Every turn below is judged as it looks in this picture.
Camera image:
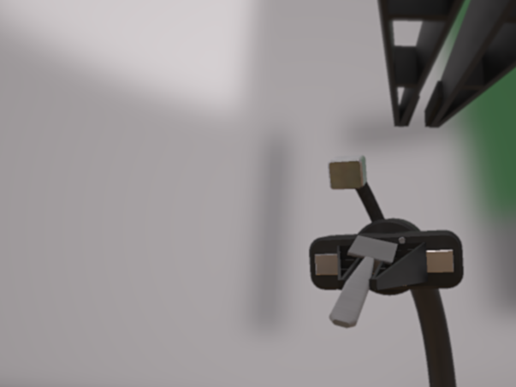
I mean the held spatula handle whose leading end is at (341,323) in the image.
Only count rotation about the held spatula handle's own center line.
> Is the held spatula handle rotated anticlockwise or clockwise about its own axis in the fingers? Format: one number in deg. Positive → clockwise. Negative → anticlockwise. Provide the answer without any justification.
+16
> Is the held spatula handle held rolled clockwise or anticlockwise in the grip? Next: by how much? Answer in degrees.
16° clockwise
